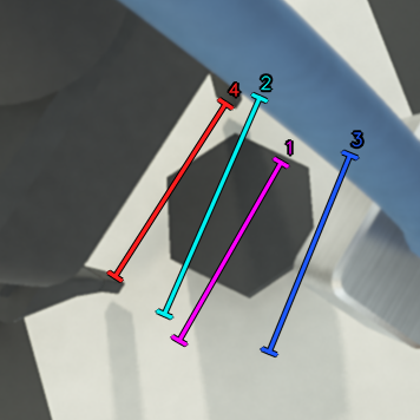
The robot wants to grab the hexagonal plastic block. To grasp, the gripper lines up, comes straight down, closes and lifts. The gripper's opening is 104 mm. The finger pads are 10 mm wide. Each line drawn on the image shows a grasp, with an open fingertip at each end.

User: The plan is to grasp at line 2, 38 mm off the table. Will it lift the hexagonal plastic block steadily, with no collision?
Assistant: No.
